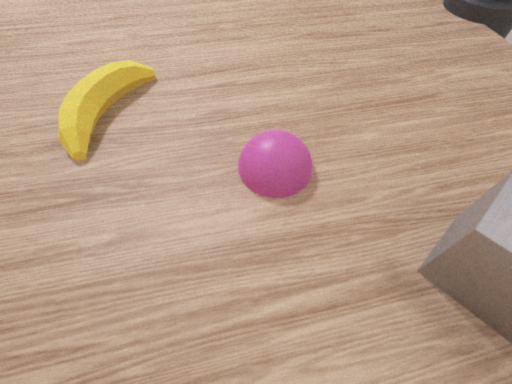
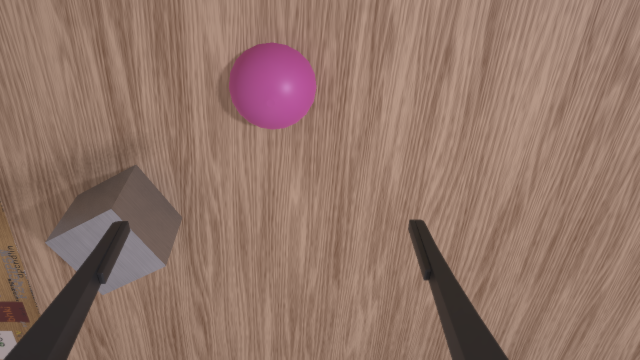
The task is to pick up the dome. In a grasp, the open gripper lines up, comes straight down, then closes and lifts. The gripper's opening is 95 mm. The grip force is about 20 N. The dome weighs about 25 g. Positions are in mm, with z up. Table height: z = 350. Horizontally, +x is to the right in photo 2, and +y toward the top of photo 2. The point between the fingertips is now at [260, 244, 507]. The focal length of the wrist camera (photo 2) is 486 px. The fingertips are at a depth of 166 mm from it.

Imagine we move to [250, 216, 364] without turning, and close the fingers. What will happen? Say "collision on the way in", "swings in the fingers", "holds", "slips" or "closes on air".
slips
